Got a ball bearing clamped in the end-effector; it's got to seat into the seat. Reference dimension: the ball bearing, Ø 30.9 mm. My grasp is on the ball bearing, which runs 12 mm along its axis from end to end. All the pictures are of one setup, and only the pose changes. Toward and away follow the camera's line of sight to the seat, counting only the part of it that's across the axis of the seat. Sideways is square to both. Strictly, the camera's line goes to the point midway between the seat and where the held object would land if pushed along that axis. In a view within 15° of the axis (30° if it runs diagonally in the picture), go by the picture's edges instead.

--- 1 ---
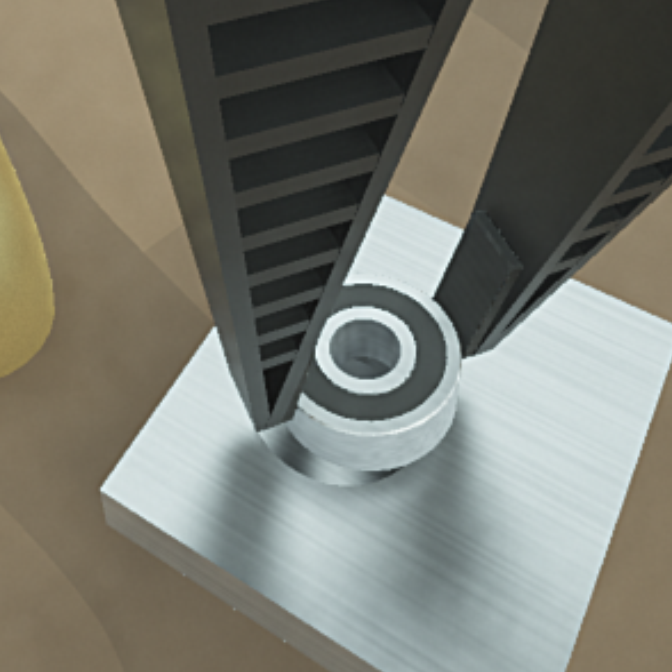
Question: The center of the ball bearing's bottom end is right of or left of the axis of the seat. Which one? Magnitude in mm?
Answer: 3.8 mm right
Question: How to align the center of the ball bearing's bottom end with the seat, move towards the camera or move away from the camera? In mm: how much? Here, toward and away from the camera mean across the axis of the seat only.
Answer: 1.4 mm towards
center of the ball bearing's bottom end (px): (364, 386)
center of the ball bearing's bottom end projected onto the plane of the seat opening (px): (361, 398)
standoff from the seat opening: 4.4 mm

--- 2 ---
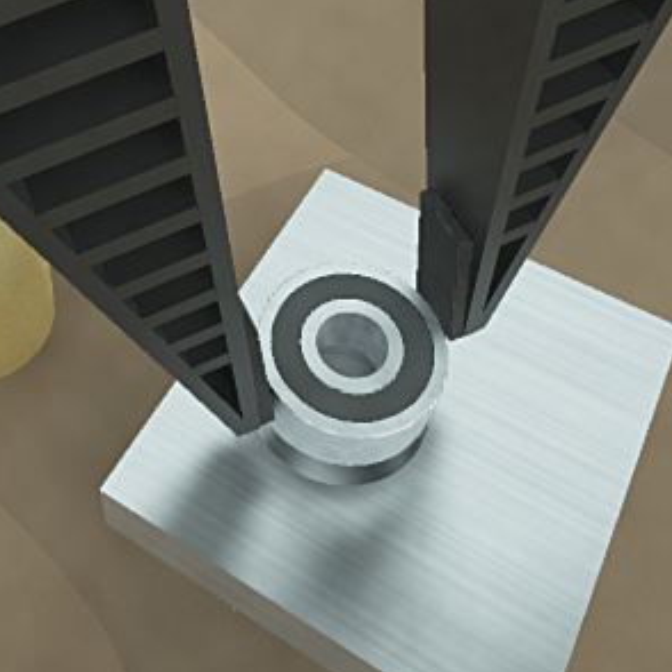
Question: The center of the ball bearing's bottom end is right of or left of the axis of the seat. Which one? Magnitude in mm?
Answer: 0.2 mm left
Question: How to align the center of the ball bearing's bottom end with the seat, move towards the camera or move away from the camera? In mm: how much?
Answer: 0.1 mm towards
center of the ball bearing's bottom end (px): (342, 375)
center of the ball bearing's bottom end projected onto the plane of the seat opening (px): (337, 398)
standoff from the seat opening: 8.1 mm

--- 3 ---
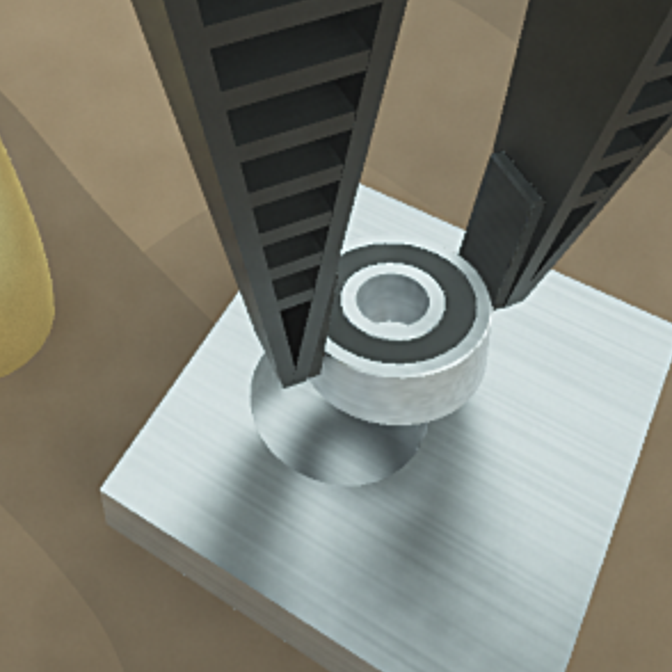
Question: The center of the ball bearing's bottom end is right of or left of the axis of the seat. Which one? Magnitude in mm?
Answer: 6.5 mm right
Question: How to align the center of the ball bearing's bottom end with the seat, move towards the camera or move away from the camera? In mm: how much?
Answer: 5.3 mm towards
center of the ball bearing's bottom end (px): (391, 348)
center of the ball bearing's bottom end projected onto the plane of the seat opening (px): (381, 383)
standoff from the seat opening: 12.4 mm

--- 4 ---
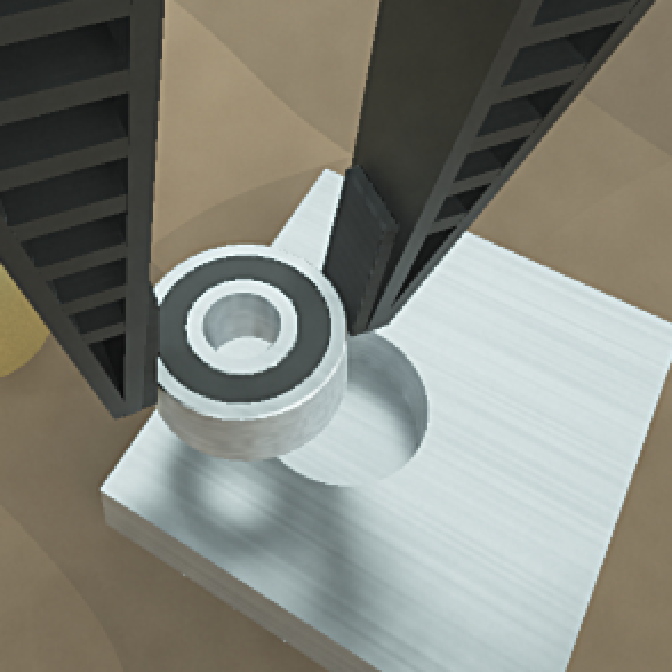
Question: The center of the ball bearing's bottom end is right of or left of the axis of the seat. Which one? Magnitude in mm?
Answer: 15.6 mm left
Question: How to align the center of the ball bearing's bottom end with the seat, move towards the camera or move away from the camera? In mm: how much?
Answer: 9.4 mm away
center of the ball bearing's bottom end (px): (246, 368)
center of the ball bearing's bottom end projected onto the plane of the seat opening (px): (242, 431)
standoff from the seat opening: 21.8 mm

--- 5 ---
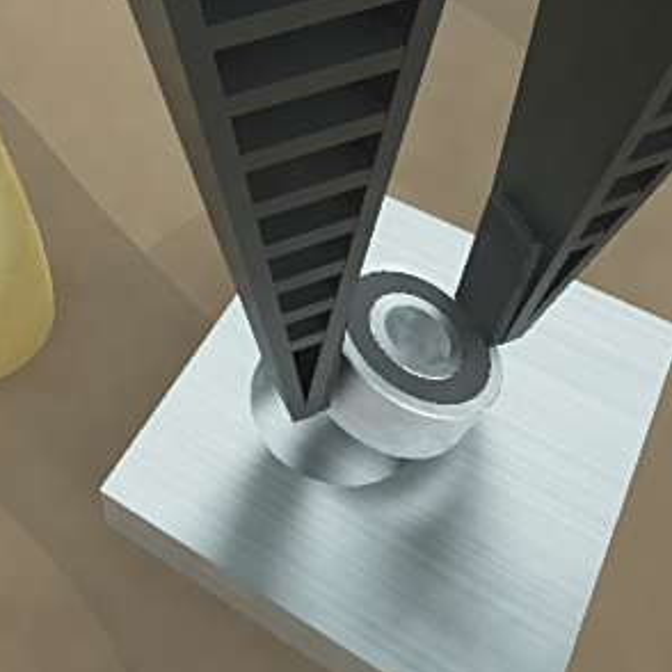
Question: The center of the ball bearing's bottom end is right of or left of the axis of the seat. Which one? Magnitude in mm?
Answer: 6.5 mm right
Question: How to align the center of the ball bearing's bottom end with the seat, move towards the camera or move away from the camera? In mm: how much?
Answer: 2.4 mm towards
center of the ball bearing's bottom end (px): (384, 375)
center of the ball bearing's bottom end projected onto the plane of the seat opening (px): (378, 397)
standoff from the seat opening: 8.2 mm

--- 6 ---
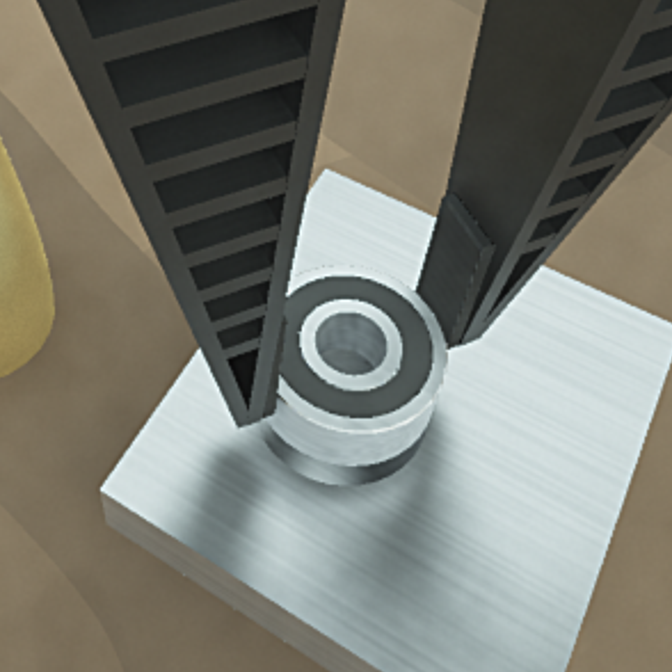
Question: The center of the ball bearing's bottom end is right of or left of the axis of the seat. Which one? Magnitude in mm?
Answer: 0.0 mm
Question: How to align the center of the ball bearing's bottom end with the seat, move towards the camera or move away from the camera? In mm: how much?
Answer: 0.0 mm
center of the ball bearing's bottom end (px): (343, 378)
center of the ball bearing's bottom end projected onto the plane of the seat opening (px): (338, 398)
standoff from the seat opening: 7.3 mm

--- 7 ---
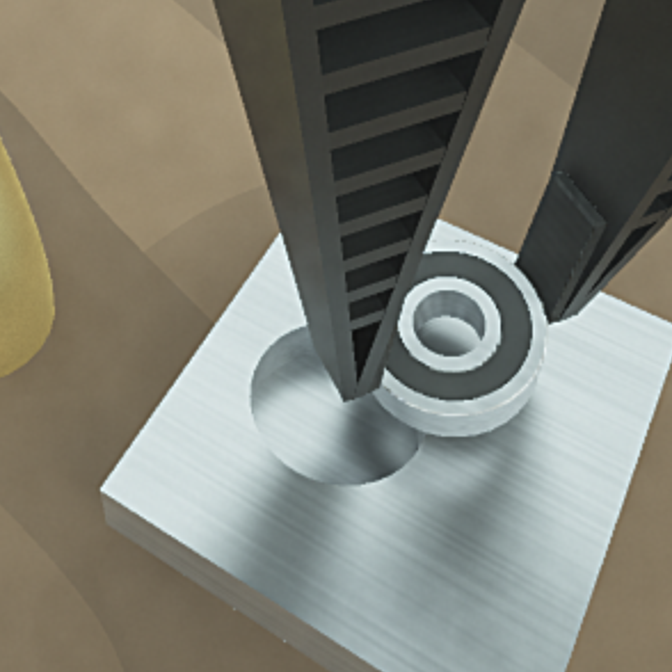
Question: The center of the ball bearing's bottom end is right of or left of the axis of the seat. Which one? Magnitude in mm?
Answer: 15.2 mm right
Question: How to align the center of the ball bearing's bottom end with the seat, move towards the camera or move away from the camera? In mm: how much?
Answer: 12.8 mm towards
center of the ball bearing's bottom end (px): (447, 348)
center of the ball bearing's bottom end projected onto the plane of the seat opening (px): (440, 367)
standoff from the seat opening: 6.7 mm

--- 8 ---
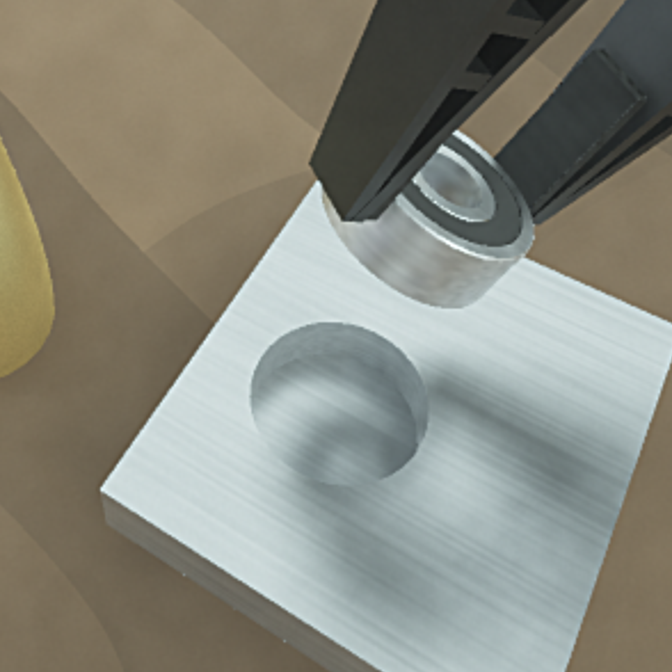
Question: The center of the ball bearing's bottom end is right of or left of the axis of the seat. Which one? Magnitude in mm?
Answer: 4.0 mm right
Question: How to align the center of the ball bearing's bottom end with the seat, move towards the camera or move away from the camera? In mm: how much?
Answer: 14.0 mm towards
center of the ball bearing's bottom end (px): (404, 228)
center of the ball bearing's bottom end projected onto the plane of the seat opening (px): (376, 338)
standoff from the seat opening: 33.7 mm
